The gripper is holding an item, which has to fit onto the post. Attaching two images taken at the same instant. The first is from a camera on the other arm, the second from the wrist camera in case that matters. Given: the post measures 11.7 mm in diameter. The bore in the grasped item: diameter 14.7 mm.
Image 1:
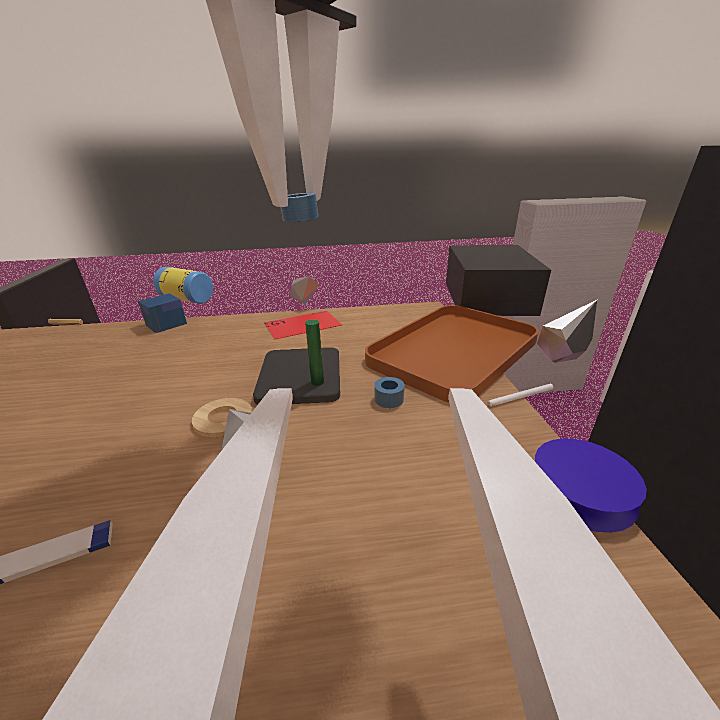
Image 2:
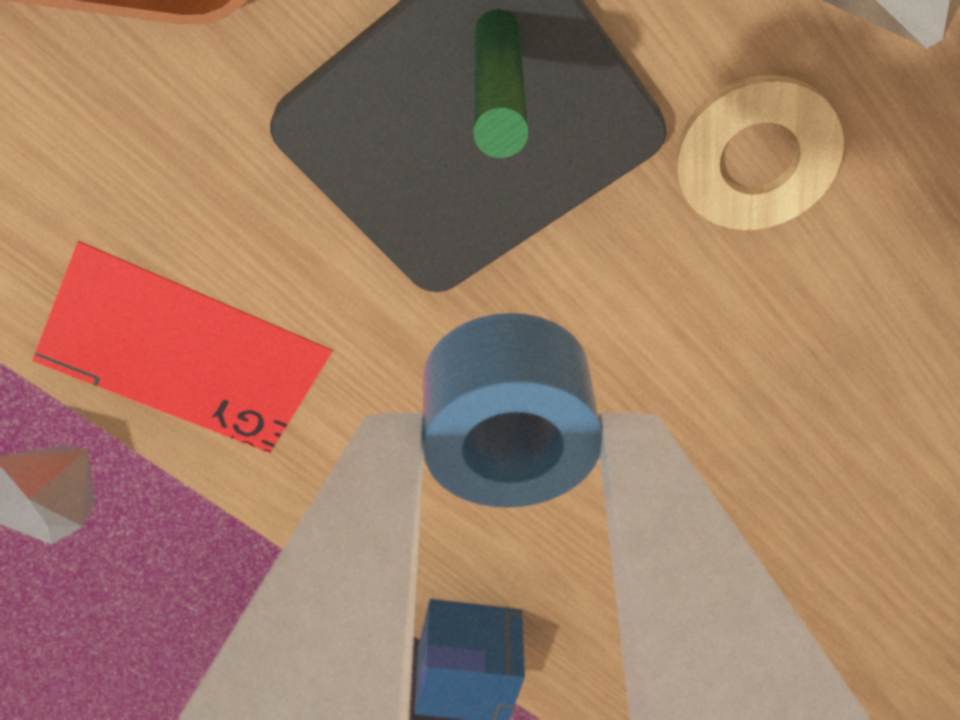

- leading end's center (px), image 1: (300, 218)
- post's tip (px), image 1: (312, 322)
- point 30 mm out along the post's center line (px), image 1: (308, 286)
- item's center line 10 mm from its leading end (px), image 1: (298, 203)
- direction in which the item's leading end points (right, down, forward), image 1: [0.09, 0.85, 0.52]
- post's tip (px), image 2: (500, 133)
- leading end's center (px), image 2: (506, 376)
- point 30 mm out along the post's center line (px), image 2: (503, 203)
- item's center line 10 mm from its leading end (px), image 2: (510, 422)
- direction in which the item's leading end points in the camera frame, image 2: [-0.05, -0.66, 0.75]
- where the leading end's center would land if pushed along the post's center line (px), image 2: (498, 142)
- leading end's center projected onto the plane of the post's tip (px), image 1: (310, 321)

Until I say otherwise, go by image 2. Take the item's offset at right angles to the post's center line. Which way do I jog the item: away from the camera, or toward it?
toward

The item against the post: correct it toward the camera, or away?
toward the camera

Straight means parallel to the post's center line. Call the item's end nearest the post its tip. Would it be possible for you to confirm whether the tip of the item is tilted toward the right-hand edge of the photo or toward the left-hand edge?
It is tilted toward the left-hand edge.

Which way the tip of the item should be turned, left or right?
It should be turned to the right.

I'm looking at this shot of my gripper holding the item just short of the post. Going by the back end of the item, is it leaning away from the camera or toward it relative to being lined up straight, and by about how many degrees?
Away from the camera, 3°

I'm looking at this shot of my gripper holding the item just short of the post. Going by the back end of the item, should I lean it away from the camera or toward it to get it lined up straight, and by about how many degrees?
Toward the camera, 3°

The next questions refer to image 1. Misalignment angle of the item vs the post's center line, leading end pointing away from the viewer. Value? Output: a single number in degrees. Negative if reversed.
0
